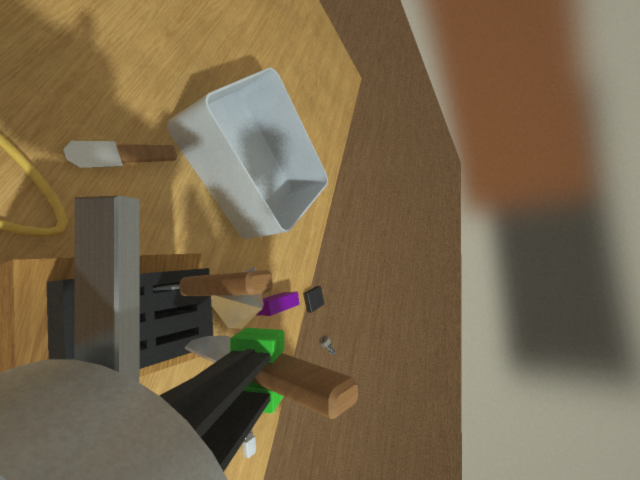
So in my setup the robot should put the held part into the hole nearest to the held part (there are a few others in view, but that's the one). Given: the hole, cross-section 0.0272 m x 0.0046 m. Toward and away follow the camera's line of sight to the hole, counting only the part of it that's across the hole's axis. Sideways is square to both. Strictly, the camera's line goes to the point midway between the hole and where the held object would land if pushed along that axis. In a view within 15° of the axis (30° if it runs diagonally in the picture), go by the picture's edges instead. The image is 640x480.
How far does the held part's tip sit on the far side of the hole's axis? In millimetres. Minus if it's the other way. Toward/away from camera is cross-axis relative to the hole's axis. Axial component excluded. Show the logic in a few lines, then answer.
Leading end at (199, 338), hole at (178, 335)
Gap along the axis ≈ 20.5 mm
Pushed straight in, it lands at (179, 336)
Its miss has a component of 1.1 px further from the camera
Scale that way ≈ 1.53 px/mm
Offset = 1.1 / 1.53 = 0.7 mm
Answer: 0.7
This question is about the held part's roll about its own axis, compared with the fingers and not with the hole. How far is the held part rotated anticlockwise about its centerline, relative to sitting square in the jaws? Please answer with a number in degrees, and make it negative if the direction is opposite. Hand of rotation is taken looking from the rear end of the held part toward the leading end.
0
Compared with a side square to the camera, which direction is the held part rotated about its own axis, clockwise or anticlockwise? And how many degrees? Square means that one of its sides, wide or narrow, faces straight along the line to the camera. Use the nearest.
32 degrees anticlockwise
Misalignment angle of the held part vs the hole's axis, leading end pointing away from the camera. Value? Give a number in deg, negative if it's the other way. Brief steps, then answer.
Leading end at (199, 338)
50 mm back along its center line: (254, 361)
If it were straight, that would be at (259, 346)
The difference has a component of 2.0 px nearer to the camera
At about 1.57 px/mm, that's 2.0 / 1.57 = 1.3 mm
Its rear end leans asin(1.3 / 50) = 1° that way, so its leading end points further from the camera
Answer: 1
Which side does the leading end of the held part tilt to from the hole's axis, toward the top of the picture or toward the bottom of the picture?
up
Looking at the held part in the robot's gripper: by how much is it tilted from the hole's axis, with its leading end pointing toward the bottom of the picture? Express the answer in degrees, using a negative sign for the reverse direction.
-8
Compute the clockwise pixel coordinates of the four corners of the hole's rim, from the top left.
(155, 337), (199, 326), (199, 334), (156, 345)
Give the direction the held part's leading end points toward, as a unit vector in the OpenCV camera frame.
[-0.77, 0.00, 0.64]
